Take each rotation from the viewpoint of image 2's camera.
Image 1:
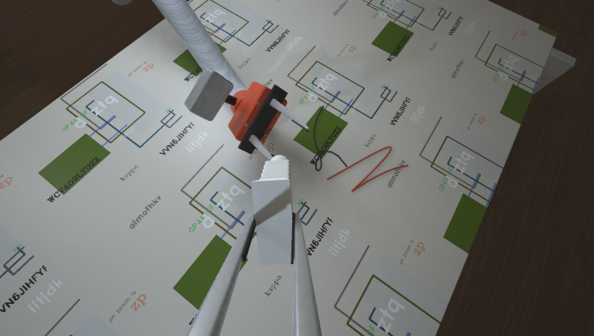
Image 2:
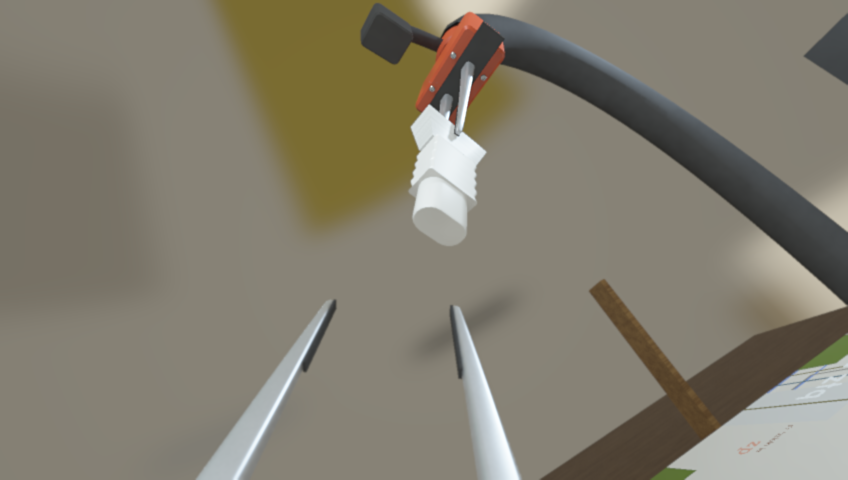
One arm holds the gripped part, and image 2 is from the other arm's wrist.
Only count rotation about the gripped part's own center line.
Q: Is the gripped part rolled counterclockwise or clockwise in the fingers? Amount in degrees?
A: 6 deg clockwise
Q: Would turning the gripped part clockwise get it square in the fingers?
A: No
